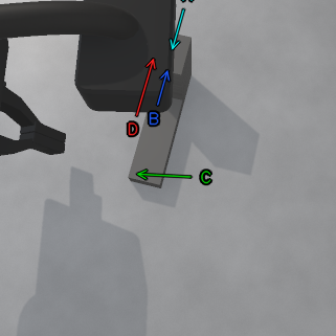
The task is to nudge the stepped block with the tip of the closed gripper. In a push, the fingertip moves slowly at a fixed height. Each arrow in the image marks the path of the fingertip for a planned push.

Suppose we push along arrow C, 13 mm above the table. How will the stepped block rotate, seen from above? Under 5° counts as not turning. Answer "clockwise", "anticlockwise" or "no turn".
clockwise
